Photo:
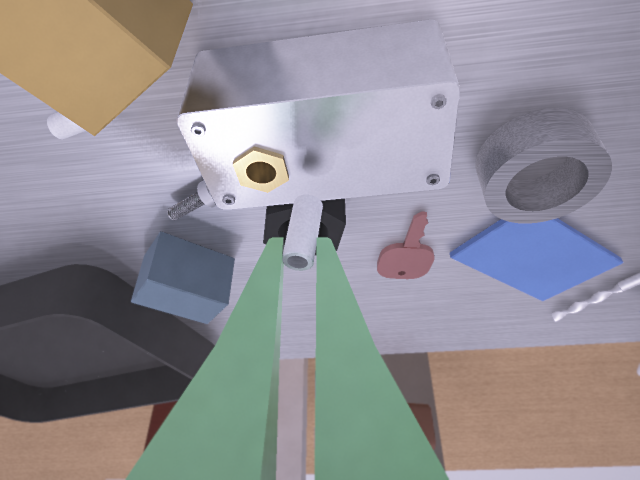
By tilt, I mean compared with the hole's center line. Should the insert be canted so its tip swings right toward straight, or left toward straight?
Left
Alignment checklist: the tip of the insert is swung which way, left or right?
right
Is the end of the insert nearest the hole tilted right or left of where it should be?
right
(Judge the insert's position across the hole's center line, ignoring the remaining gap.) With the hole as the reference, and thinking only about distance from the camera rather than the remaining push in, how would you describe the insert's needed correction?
Closer to the camera
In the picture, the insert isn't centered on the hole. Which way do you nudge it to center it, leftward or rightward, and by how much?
Leftward, 14.9 mm
